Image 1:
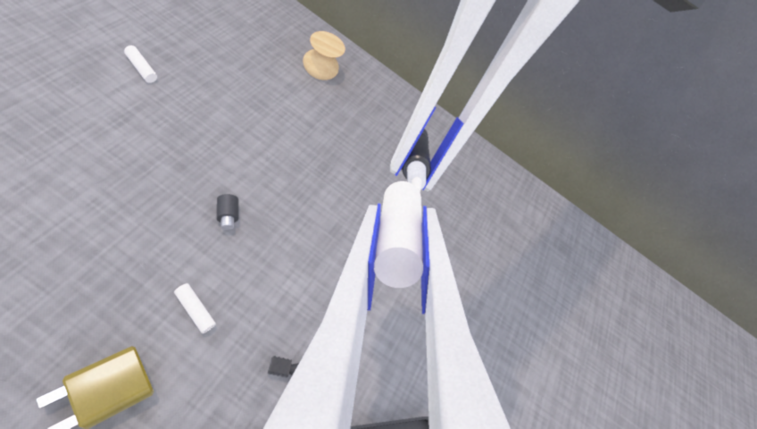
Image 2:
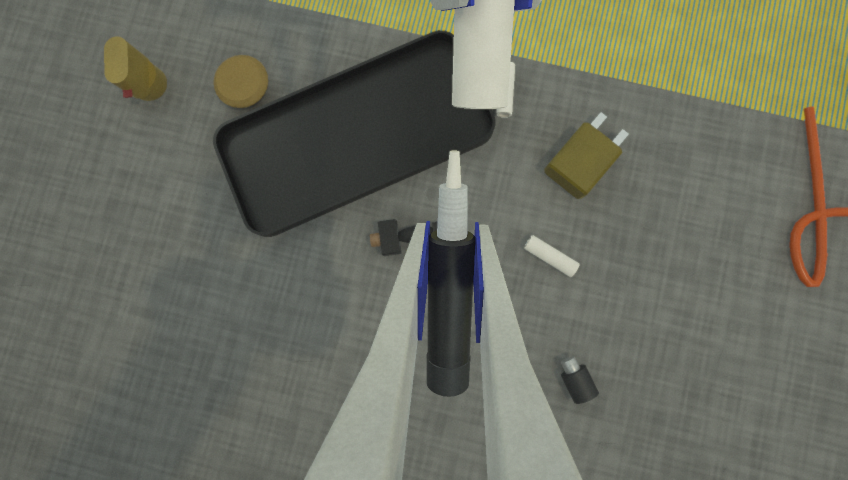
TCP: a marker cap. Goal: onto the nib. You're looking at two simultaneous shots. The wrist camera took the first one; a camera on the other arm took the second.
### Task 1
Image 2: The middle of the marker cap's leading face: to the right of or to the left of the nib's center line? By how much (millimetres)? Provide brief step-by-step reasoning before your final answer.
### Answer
Leading end at (479, 106), nib at (454, 151)
Gap along the axis ≈ 10.6 mm
Pushed straight on, it lands at (477, 151)
Its miss has a component of 22.8 px right
Scale that way ≈ 4.13 px/mm
Offset = 22.8 / 4.13 = 5.5 mm
=> Right, 5.5 mm
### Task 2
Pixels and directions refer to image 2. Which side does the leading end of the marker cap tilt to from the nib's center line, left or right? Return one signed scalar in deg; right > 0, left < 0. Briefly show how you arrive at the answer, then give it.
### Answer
Leading end at (479, 106)
20 mm back along its center line: (483, 11)
If it were straight, that would be at (483, 11)
The difference has a component of 0.0 px right
At about 4.59 px/mm, that's 0.0 / 4.59 = 0.0 mm
Its tail end leans asin(0.0 / 20) = 0° that way
=> 0
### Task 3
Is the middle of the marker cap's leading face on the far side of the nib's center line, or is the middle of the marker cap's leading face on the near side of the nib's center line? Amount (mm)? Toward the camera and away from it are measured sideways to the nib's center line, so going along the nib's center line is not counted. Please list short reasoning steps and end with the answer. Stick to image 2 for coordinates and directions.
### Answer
Image 2: leading end at (479, 106), nib at (454, 151)
Image 1: leading end at (402, 198), nib at (416, 191)
Let g be the gap along the axis, d the offset away from image 2's camera, and s the offset to the right in image 2
s ≈ 5.5 mm
In image 2 it looks 10.6 mm out along the axis: 0.98 g + 0.19 d = 10.6
In image 1 it looks 2.3 mm out along the axis: 0.41 g + 0.77 d - 0.49 s = 2.3
Solving: g = 10.7 mm, d = 0.8 mm
=> Far side, 0.8 mm
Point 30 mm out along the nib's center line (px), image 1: (417, 230)
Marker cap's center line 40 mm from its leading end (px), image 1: (398, 261)
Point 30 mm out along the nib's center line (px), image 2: (458, 14)
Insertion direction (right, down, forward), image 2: [-0.01, 0.93, 0.37]
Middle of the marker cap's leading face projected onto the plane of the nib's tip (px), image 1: (403, 186)
